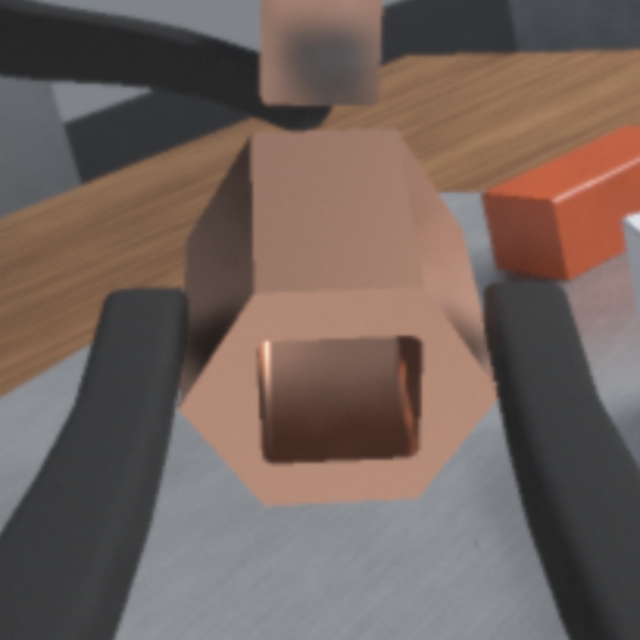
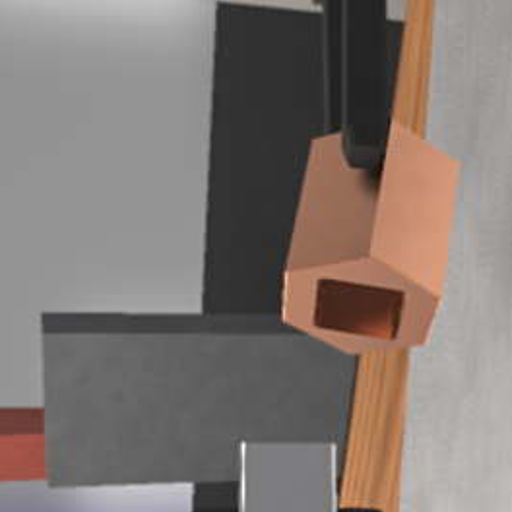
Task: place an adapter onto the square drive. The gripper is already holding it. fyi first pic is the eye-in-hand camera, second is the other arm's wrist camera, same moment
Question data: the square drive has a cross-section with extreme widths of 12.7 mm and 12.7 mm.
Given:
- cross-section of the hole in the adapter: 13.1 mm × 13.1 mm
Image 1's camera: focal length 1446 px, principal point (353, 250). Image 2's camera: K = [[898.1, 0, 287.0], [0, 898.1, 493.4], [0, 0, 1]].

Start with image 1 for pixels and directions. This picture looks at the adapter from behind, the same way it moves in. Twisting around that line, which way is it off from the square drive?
Counterclockwise.
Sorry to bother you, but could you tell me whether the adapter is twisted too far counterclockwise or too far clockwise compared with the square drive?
Counterclockwise
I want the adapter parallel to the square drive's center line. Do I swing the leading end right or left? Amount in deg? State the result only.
right, 3°
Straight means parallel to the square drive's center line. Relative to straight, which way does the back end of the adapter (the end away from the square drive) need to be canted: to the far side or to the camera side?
Camera side
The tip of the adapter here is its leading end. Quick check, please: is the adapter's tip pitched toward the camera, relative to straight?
Yes
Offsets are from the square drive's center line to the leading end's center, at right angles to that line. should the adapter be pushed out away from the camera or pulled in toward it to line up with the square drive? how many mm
pulled in toward the camera, 10.6 mm
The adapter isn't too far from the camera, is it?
Yes, it is.
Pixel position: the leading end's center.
(324, 231)
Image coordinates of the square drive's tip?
(320, 49)
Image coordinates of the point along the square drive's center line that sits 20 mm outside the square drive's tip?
(320, 111)
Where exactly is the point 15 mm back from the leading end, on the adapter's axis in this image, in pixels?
(333, 329)
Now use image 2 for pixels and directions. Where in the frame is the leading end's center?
(358, 310)
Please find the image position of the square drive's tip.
(287, 460)
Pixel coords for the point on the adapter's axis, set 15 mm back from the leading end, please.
(372, 229)
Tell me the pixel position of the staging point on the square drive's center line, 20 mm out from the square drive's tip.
(287, 333)
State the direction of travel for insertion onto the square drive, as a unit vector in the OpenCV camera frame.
[0.00, 0.94, -0.33]
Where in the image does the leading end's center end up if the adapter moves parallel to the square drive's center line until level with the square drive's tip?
(363, 461)
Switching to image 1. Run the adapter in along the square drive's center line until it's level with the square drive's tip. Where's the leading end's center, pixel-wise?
(324, 141)
